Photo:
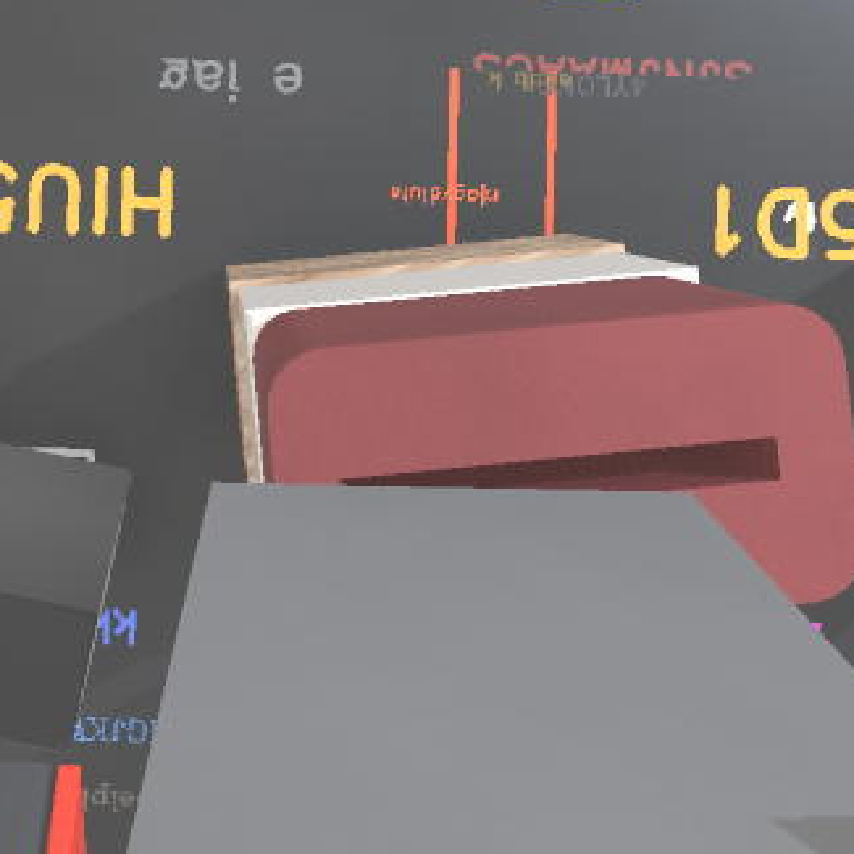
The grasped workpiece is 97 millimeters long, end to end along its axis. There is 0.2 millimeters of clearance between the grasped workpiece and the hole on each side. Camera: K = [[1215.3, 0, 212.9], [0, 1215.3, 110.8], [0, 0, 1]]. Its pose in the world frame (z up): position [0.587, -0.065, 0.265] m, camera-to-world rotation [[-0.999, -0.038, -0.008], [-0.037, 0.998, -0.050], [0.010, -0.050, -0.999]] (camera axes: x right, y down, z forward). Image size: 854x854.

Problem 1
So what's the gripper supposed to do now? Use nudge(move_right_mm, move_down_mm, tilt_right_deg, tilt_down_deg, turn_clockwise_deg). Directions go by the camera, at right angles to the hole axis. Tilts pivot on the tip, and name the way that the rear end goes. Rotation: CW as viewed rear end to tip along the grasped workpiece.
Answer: nudge(15.8, -0.5, 5, -4, -5)
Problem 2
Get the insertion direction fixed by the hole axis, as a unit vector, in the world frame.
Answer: [0.00, 0.00, -1.00]
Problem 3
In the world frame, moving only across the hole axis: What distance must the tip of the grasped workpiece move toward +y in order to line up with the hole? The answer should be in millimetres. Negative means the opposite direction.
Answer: -1.1
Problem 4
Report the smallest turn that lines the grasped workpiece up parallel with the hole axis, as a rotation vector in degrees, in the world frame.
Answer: [5, -5, 0]
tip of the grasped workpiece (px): (447, 508)
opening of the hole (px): (560, 479)
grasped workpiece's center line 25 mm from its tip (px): (479, 605)
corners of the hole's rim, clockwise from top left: (339, 479), (776, 436), (781, 480), (343, 523)
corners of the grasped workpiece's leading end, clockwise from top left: (211, 482), (690, 492), (690, 535), (212, 524)
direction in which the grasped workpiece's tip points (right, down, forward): [0.08, -0.03, 1.00]
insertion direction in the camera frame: [-0.01, 0.05, 1.00]
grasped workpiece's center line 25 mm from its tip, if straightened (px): (503, 584)
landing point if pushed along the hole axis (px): (429, 483)
